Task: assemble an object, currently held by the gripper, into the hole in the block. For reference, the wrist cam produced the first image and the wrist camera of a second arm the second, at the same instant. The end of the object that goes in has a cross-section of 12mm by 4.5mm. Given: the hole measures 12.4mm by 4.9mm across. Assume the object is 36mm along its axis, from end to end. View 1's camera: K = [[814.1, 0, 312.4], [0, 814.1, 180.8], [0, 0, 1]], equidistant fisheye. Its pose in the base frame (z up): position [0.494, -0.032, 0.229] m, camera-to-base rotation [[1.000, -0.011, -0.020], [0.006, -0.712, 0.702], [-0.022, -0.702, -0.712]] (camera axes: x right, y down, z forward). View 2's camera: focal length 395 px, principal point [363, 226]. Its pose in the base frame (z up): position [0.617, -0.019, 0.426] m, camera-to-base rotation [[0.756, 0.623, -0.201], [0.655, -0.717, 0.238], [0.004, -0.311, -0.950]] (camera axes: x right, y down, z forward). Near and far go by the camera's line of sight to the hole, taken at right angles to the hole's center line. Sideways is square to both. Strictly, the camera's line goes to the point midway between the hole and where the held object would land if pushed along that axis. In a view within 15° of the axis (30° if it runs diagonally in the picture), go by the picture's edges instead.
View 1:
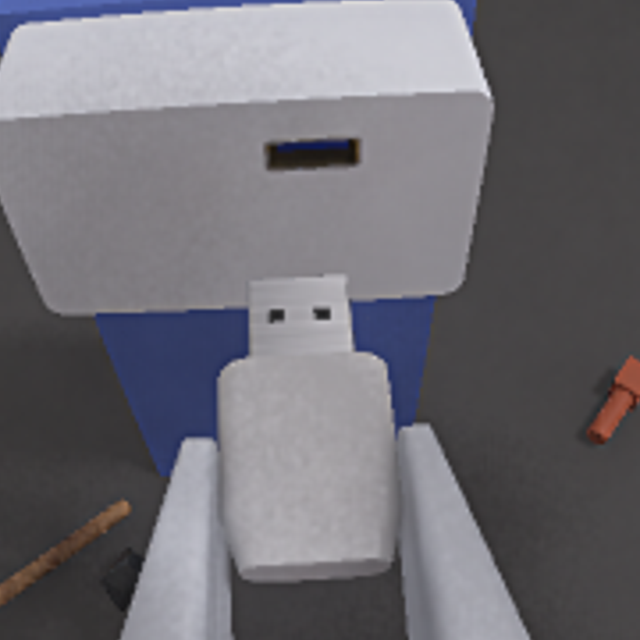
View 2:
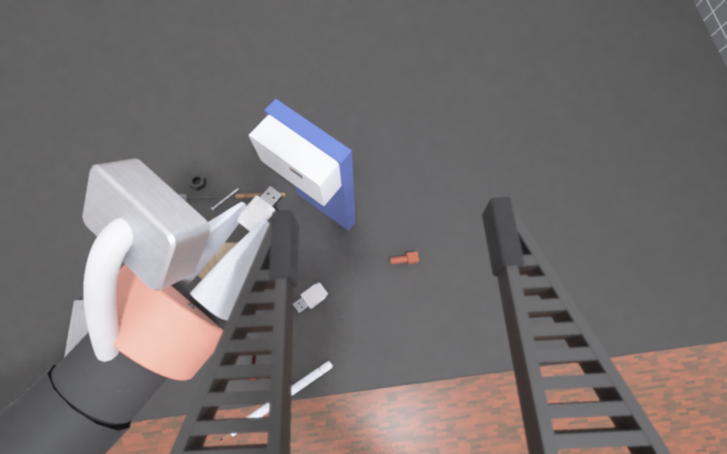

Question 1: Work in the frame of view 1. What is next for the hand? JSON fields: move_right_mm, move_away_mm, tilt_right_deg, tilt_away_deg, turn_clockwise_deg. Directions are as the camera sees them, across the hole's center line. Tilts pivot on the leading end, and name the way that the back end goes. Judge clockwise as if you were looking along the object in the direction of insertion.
{"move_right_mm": 3.2, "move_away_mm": -3.5, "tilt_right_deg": 0, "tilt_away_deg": 0, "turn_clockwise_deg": 0}
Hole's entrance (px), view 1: [313, 154]
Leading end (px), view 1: [297, 287]
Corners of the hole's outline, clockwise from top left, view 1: [266, 143], [358, 138], [358, 164], [269, 169]
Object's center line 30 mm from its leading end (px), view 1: [312, 518]
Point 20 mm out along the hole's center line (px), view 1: [323, 269]
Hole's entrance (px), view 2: [295, 172]
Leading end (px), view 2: [276, 191]
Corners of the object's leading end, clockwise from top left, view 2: [270, 185], [282, 194], [283, 196], [271, 188]
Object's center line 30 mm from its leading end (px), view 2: [249, 221]
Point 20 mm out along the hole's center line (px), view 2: [278, 192]
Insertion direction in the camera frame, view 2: [0.60, -0.76, 0.25]
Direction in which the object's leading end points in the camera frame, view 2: [0.60, -0.76, 0.25]
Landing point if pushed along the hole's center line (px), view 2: [293, 172]
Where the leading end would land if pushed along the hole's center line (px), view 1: [291, 174]
